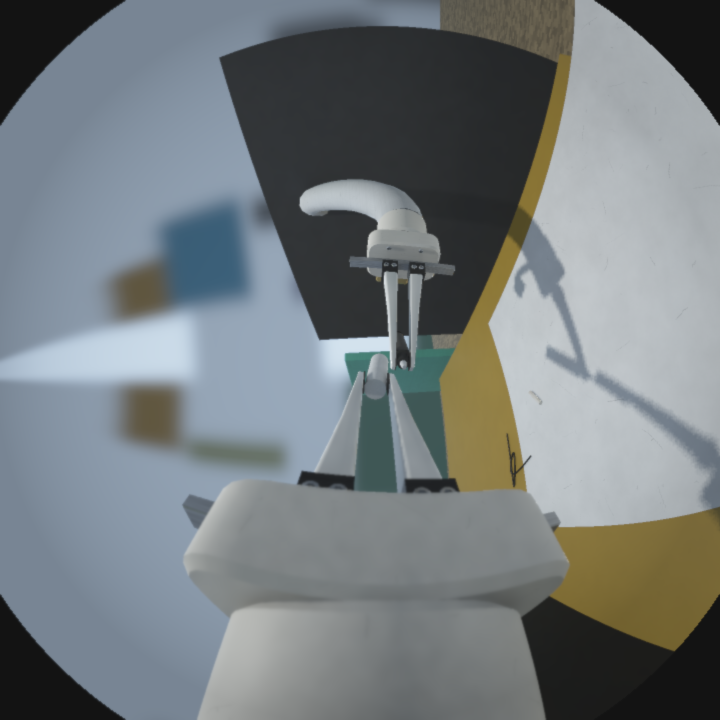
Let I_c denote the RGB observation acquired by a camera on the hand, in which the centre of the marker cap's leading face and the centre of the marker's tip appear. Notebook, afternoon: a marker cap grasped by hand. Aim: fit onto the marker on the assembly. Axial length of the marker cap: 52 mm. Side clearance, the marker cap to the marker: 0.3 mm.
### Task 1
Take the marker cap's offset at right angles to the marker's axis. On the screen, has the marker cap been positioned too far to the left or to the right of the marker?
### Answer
It has been positioned too far to the left.
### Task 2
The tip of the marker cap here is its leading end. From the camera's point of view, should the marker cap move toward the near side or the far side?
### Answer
Toward the far side.
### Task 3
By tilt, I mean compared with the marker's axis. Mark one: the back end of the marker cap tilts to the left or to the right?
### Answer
left
